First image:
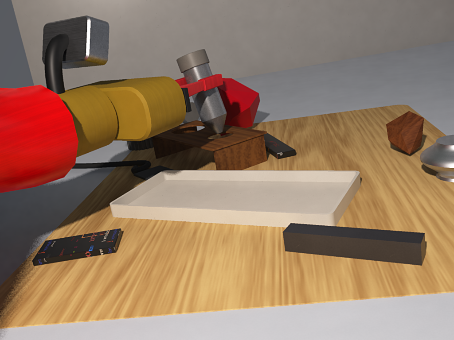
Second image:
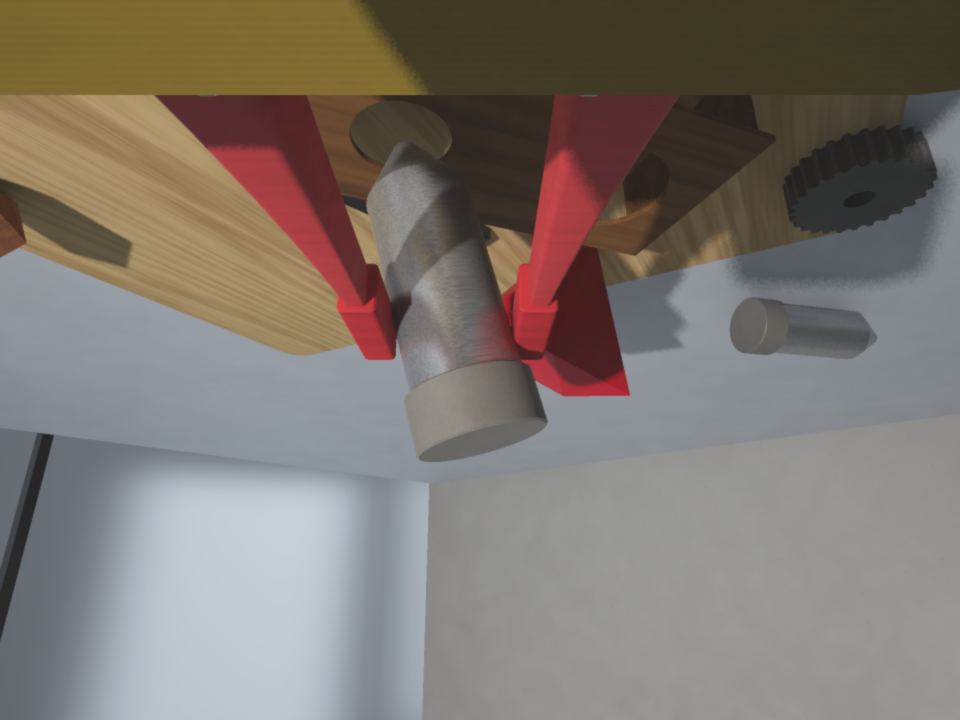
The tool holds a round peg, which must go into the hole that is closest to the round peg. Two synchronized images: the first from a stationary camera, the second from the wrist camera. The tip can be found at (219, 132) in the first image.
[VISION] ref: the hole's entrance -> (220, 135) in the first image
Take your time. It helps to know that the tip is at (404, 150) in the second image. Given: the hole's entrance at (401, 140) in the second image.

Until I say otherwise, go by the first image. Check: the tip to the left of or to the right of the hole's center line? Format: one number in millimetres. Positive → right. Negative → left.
0.2
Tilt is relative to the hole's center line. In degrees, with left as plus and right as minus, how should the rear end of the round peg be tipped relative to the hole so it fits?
-11°
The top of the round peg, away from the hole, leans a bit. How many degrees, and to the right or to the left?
11° to the left
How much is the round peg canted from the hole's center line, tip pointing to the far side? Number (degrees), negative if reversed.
-10
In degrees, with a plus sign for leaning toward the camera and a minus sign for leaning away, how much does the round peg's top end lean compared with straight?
-10°
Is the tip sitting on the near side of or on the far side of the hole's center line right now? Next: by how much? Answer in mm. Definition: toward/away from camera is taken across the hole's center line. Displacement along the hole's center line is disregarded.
1.8 mm to the far side
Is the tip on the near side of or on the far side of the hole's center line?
Far side
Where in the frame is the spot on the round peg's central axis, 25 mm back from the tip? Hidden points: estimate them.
(212, 112)
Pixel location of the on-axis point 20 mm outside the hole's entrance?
(217, 118)
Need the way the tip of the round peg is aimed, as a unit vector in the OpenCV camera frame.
[0.35, 0.93, 0.13]
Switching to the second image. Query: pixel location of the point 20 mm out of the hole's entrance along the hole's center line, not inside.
(398, 195)
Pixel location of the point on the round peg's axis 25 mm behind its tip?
(423, 217)
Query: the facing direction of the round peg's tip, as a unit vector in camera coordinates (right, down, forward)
[-0.26, -0.91, 0.32]
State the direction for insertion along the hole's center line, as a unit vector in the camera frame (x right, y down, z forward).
[0.00, -0.94, 0.34]
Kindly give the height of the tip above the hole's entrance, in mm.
2.4
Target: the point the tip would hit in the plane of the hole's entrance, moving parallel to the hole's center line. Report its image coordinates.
(405, 143)
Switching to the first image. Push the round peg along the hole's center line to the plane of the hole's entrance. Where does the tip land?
(220, 134)
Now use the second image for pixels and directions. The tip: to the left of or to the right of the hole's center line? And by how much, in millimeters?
1.2 mm right
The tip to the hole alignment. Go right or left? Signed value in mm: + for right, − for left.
-1.2
